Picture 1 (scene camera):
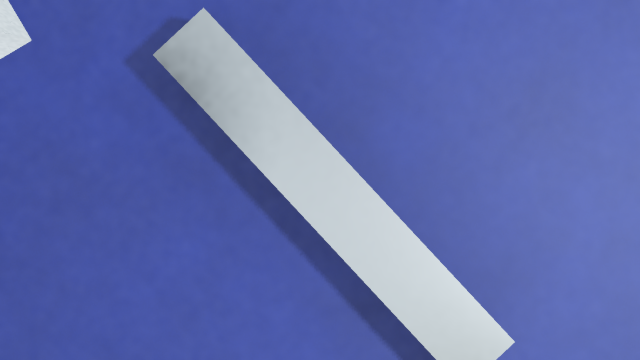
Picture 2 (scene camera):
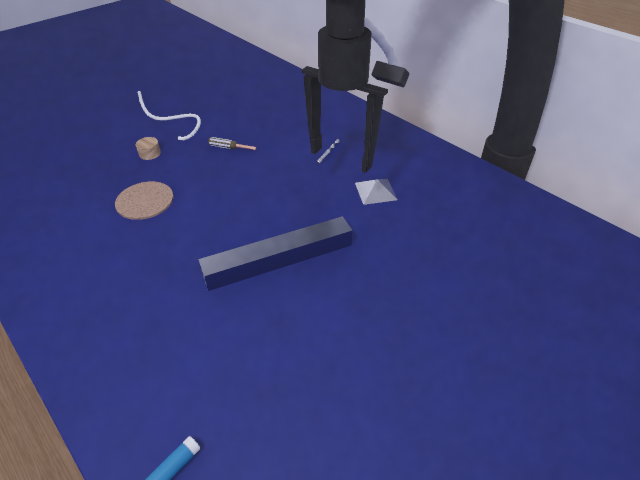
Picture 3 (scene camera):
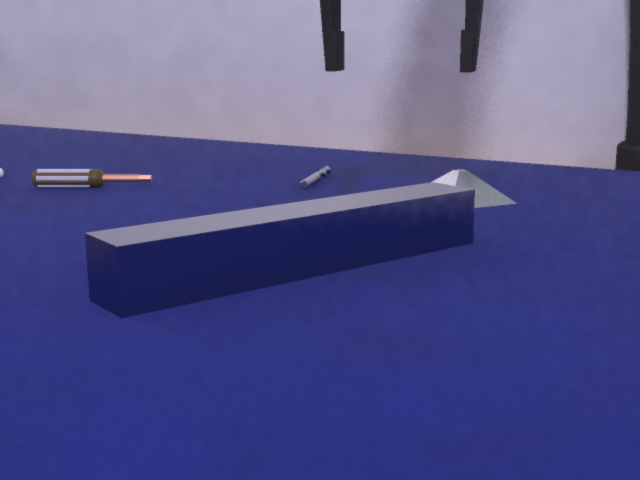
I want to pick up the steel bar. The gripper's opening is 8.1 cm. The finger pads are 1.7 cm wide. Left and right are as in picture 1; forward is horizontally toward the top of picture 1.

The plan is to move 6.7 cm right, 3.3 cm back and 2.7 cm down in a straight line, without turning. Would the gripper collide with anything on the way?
No
